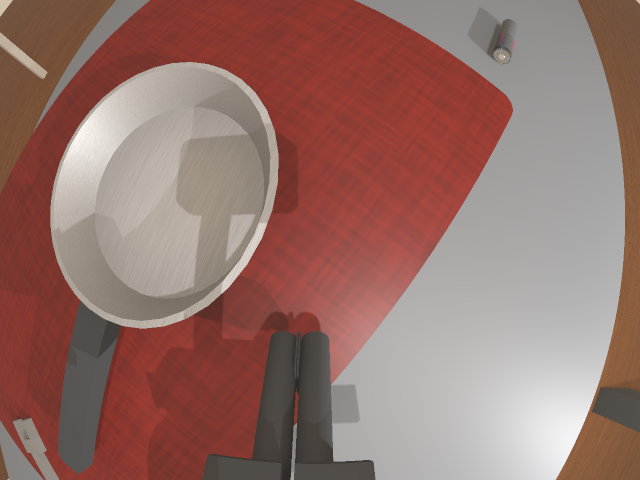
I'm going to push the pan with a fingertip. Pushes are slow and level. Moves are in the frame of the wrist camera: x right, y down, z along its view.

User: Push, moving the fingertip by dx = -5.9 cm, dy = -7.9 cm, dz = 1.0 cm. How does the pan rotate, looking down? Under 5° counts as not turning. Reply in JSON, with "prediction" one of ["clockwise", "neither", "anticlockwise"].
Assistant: {"prediction": "anticlockwise"}

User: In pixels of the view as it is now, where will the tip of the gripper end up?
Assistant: (186, 176)

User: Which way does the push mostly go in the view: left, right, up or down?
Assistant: up

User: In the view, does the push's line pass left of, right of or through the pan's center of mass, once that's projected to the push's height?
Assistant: Right of it

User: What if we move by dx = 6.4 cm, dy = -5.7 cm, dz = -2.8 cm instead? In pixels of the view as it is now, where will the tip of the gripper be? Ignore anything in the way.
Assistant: (468, 212)

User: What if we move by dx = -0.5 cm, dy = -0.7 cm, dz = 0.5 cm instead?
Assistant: (290, 327)

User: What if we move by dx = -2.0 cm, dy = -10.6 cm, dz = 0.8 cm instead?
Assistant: (261, 121)

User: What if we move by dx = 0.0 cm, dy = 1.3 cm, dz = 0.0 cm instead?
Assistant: (300, 370)

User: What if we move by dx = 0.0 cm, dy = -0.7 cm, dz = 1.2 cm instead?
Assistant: (301, 322)
